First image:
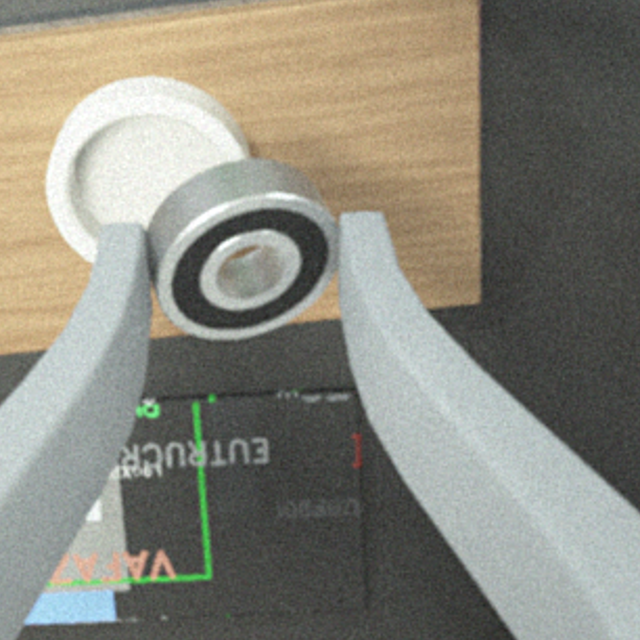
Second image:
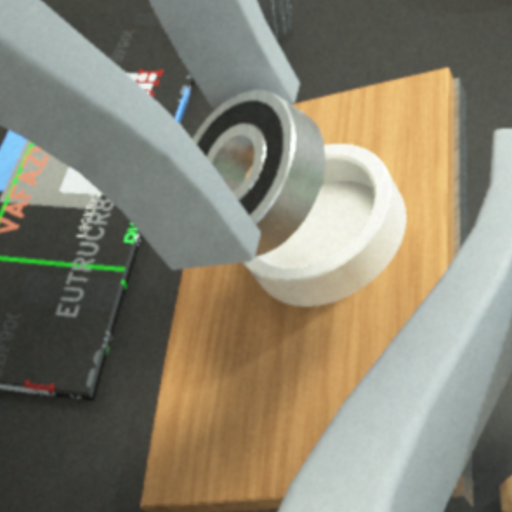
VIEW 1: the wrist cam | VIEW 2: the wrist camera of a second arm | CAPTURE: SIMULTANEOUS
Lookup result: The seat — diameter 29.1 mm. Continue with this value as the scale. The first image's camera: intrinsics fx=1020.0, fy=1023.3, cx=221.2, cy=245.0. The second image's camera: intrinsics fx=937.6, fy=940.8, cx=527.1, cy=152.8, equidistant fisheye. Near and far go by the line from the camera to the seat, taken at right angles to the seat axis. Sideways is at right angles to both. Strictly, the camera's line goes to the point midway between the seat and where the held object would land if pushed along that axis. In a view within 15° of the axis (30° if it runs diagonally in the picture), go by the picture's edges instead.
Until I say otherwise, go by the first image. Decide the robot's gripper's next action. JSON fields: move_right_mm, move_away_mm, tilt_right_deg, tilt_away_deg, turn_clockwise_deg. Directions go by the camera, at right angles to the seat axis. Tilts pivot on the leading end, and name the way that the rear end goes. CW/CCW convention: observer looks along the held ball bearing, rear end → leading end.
{"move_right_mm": -14.3, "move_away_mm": 7.1, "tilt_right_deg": -17, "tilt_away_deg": -13, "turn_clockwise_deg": 0}
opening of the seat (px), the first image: (149, 193)
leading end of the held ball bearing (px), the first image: (234, 234)
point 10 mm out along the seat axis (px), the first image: (146, 220)
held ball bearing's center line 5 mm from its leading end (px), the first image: (243, 255)
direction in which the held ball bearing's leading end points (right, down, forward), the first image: [-0.28, -0.65, 0.70]
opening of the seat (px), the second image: (310, 208)
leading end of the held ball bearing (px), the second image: (264, 181)
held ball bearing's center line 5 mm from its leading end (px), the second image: (246, 171)
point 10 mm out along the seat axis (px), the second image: (290, 178)
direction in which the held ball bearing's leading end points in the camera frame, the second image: [0.46, 0.37, 0.80]
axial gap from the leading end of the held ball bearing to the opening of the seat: 26 mm
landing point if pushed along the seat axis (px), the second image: (321, 263)
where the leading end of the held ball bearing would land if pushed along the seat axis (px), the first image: (232, 162)

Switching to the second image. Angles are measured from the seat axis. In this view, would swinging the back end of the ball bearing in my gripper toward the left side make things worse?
Yes

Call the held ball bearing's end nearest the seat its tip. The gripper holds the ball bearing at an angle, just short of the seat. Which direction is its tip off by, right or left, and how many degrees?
Right, 21 degrees
